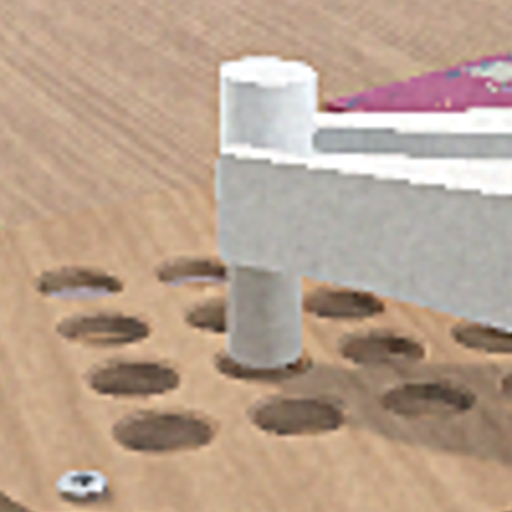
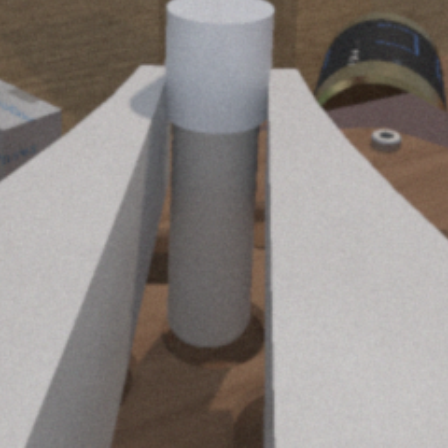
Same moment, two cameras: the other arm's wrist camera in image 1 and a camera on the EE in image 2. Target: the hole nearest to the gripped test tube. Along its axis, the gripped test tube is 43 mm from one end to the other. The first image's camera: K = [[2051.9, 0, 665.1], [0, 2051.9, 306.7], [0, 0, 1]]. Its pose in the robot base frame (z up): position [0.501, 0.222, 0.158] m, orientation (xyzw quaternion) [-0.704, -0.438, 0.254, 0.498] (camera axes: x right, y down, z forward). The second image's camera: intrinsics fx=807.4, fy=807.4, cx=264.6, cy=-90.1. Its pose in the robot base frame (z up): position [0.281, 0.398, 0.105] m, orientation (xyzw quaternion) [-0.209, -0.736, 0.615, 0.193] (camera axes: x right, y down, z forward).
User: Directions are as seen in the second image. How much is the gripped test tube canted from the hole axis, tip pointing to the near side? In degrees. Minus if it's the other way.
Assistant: 0.0
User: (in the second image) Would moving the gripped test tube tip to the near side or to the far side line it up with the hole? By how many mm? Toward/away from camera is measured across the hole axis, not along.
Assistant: Far side, 0.5 mm
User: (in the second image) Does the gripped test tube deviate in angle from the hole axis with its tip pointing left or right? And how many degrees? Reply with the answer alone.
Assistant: Left, 1.1°
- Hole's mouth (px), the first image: [262, 361]
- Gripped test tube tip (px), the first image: [264, 355]
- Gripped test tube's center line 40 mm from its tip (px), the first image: [266, 94]
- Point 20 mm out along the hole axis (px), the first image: [262, 235]
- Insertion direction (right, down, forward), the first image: [-0.08, 0.92, 0.37]
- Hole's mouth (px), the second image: [216, 328]
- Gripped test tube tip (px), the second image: [208, 321]
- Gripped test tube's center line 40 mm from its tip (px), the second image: [219, 33]
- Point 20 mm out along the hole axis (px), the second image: [219, 190]
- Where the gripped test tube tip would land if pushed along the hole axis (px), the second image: [208, 331]
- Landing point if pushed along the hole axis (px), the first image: [264, 364]
